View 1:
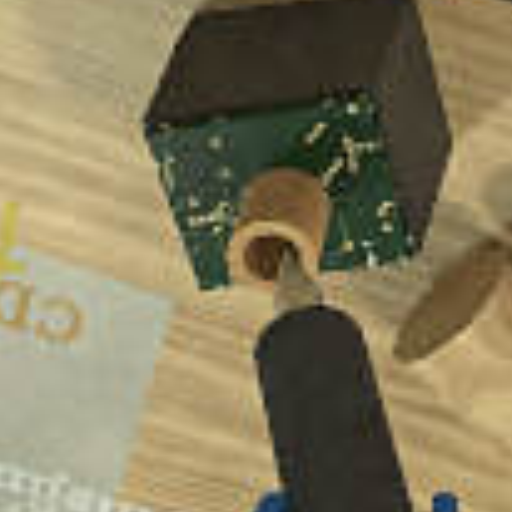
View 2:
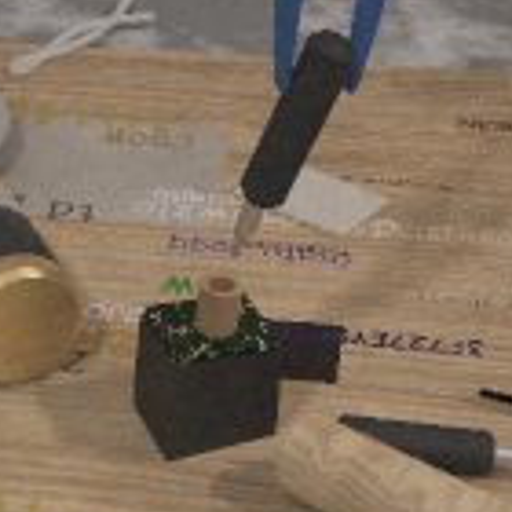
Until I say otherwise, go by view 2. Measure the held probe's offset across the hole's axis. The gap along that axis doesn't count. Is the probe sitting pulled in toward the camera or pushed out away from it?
Pushed out away from the camera, 5.1 mm.
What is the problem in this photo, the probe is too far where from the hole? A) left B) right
B
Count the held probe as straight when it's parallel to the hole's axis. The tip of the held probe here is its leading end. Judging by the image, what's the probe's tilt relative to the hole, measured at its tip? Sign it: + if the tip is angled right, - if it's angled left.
-16°
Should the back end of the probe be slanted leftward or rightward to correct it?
It should be slanted leftward.
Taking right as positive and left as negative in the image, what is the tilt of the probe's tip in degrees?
-16°
